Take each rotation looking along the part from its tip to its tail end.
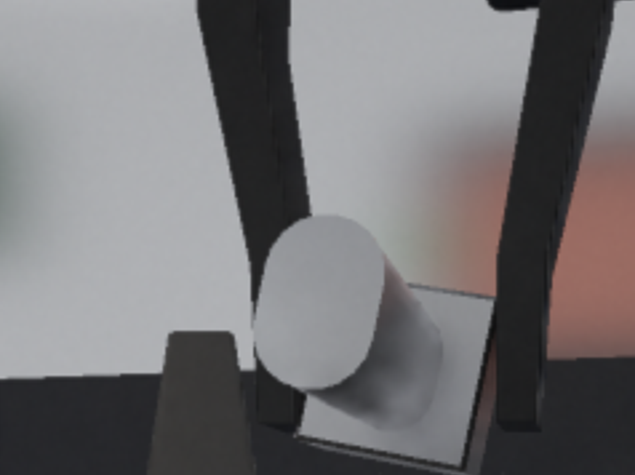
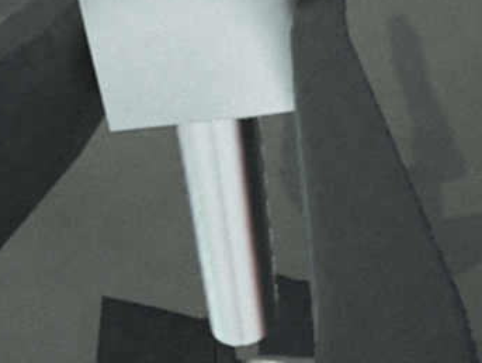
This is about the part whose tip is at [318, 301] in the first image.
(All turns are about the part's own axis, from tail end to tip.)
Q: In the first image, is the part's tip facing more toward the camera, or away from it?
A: toward

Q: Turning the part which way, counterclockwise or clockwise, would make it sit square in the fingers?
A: counterclockwise
